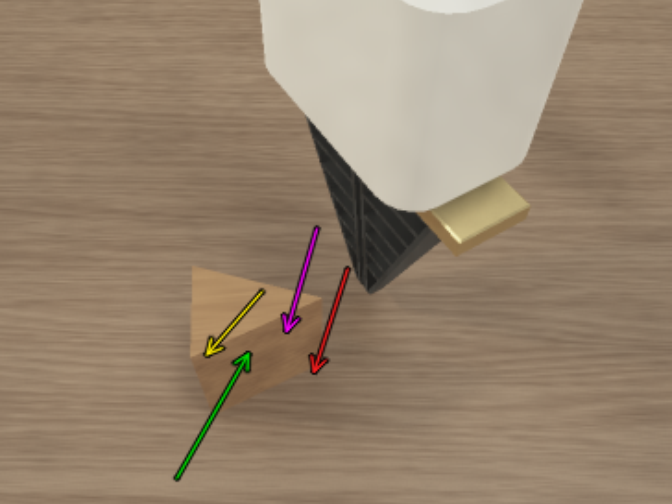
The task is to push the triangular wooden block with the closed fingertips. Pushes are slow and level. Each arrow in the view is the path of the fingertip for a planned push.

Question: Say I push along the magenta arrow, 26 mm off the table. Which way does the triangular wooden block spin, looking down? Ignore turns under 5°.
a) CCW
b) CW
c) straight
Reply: b
